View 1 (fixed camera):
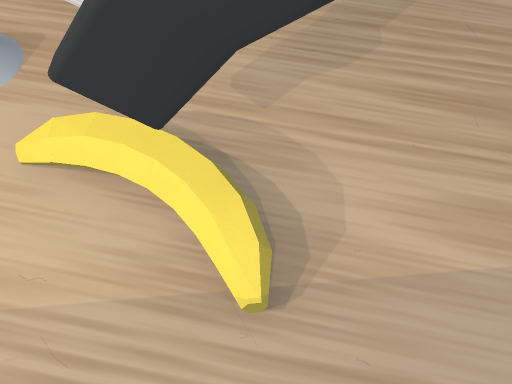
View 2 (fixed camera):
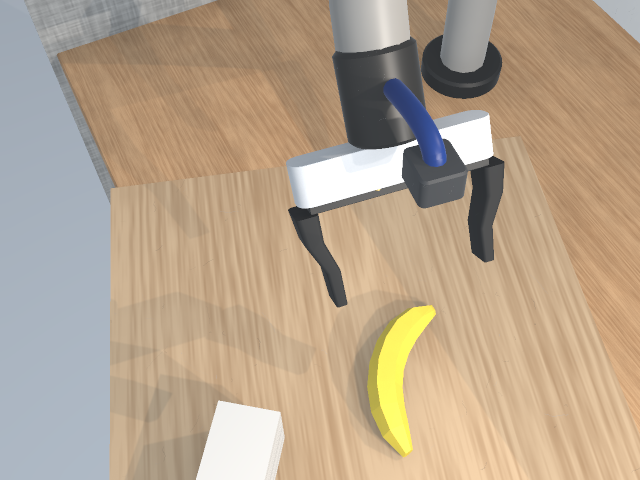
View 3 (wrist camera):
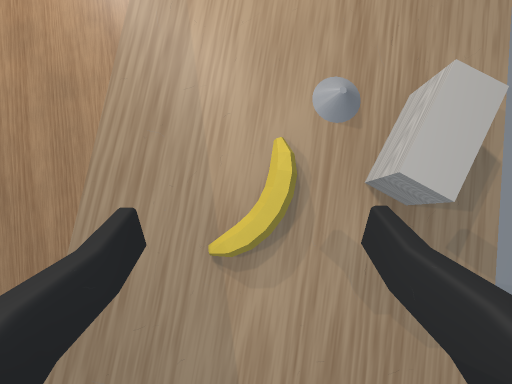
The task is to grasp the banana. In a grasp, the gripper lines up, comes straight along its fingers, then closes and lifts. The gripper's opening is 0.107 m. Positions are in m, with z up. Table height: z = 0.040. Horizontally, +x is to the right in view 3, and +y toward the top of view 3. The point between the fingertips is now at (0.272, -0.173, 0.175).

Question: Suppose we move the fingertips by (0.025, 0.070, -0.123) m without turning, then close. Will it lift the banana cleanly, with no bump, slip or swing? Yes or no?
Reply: Yes
